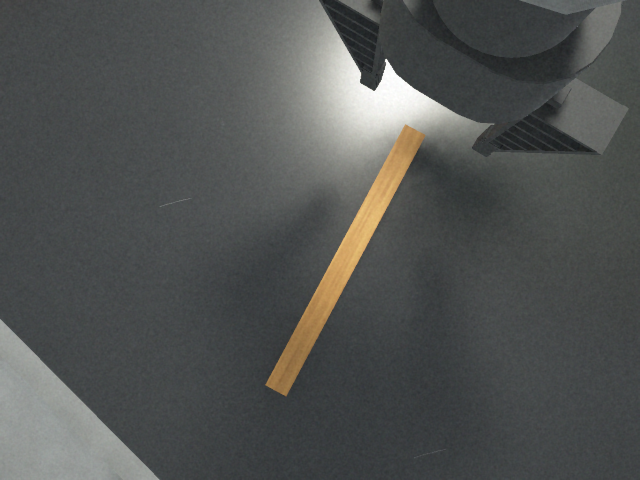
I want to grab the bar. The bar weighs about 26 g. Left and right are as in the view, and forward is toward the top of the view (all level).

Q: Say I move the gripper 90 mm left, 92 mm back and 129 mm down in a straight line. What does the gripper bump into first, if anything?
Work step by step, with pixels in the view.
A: Path of the gripper's tip: (426, 113) to (279, 279)
Height above the table: 125 mm to -4 mm
After 159 mm, a finger hits the bar at (344, 287).
Answer: The bar
